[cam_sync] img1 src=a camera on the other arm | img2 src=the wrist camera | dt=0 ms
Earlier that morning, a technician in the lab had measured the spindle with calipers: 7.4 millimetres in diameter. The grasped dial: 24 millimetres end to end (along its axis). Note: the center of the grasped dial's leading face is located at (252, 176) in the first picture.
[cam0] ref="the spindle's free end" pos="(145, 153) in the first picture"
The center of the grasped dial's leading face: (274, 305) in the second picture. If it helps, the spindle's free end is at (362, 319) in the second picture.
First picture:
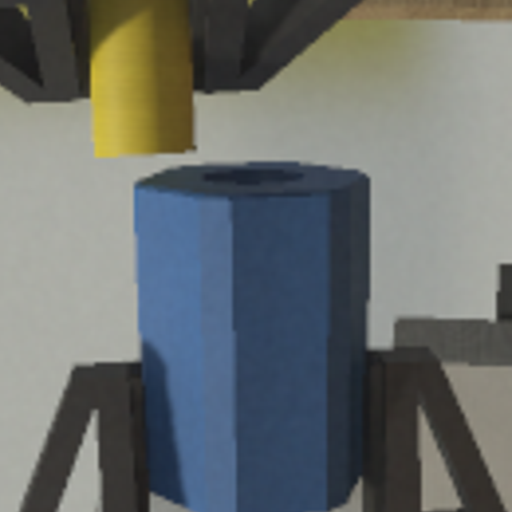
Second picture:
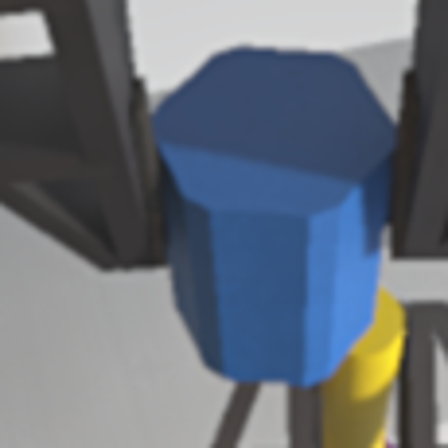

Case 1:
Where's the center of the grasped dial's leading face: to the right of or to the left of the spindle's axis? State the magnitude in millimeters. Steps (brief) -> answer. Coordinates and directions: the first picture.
Leading end at (252, 176), spindle at (145, 153)
Gap along the axis ≈ 2.1 mm
Pushed straight on, it lands at (251, 148)
Its miss has a component of 106.5 px right
Scale that way ≈ 13.69 px/mm
Offset = 106.5 / 13.69 = 7.8 mm
Final answer: Right, 7.8 mm

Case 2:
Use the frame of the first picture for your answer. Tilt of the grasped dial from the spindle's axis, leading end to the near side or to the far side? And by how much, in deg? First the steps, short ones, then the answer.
Leading end at (252, 176)
20 mm back along its center line: (256, 430)
If it were straight, that would be at (263, 438)
The difference has a component of 6.9 px to the far side
At about 3.39 px/mm, that's 6.9 / 3.39 = 2.0 mm
Its back end leans asin(2.0 / 20) = 6° that way, so its leading end points to the near side
Final answer: Near side, 6 degrees

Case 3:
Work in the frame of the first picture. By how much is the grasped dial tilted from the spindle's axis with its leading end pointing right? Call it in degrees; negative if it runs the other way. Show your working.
Leading end at (252, 176)
20 mm back along its center line: (256, 430)
If it were straight, that would be at (263, 438)
The difference has a component of 6.4 px left
At about 12.89 px/mm, that's 6.4 / 12.89 = 0.5 mm
Its back end leans asin(0.5 / 20) = 1° that way, so its leading end points right
Final answer: 1

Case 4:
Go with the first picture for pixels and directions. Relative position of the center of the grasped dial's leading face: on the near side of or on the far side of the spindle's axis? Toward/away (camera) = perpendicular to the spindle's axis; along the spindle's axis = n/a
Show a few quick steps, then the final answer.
The first picture: leading end at (252, 176), spindle at (145, 153)
The second picture: leading end at (274, 305), spindle at (362, 319)
Let g be the gap along the axis, d the offset away from the first picture's camera, and s the offset to the right in the first picture
s ≈ 7.8 mm
In the first picture it looks 2.1 mm out along the axis: 1.0 g - 0.02 d = 2.1
In the second picture it looks 0.5 mm out along the axis: 0.45 g + 0.88 d - 0.17 s = 0.5
Solving: g = 2.1 mm, d = 1.0 mm
Final answer: Far side

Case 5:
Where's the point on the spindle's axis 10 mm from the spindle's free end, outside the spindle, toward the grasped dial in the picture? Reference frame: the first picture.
(152, 289)

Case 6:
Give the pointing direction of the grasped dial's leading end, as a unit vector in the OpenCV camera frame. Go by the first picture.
[-0.02, -0.95, -0.32]

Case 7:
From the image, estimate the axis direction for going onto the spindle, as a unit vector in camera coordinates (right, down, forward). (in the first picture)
[-0.05, -0.97, -0.23]

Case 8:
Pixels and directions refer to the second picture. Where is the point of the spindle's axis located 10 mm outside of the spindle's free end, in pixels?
(368, 264)

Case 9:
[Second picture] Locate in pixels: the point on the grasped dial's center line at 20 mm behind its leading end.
(273, 159)

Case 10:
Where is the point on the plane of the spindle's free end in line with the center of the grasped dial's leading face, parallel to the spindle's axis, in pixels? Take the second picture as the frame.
(275, 316)

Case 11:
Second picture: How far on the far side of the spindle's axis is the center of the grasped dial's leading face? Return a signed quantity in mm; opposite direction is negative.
0.1
